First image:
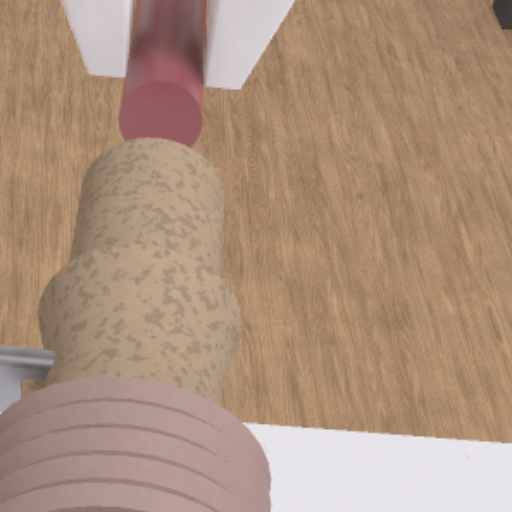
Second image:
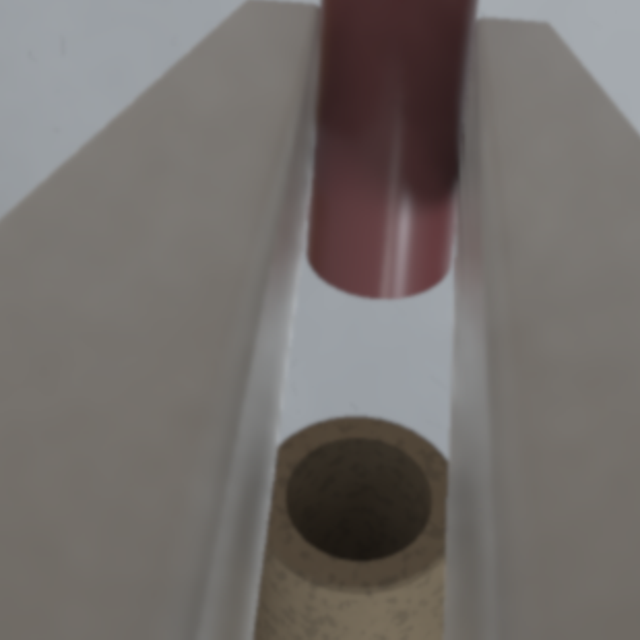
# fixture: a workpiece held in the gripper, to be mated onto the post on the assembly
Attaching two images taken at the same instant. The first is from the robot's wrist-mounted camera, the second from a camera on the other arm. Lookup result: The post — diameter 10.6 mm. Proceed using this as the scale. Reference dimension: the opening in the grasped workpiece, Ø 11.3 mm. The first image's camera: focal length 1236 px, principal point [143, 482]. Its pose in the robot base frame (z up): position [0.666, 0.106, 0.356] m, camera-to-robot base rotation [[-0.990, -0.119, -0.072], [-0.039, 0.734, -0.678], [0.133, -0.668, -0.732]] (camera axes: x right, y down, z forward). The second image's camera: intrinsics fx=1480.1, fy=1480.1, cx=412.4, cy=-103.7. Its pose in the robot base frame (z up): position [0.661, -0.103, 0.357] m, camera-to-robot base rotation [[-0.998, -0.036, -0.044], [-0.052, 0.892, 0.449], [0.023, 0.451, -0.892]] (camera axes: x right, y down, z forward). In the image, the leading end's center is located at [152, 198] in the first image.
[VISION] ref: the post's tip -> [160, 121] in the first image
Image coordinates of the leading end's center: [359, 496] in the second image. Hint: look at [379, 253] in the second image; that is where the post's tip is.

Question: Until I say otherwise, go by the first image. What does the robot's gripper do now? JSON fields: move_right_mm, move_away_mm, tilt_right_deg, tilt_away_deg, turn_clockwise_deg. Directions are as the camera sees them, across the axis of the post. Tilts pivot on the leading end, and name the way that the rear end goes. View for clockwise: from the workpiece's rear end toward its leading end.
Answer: {"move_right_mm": 0.0, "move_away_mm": 1.4, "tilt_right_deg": 0, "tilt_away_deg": -7, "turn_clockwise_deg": 0}
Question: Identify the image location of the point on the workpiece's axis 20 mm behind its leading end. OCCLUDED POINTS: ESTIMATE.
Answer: [140, 317]
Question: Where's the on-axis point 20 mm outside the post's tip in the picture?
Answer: [152, 202]
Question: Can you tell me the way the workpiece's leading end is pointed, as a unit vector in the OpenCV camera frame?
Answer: [0.07, -0.76, 0.65]
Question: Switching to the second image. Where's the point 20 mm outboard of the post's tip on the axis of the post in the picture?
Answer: [361, 468]
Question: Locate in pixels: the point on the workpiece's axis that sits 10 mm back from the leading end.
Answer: [351, 581]
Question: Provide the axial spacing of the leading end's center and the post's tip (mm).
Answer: 21.5 mm
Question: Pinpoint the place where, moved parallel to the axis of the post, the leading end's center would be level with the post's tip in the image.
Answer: [377, 265]
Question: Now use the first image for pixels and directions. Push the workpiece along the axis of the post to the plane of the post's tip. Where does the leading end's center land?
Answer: [161, 110]
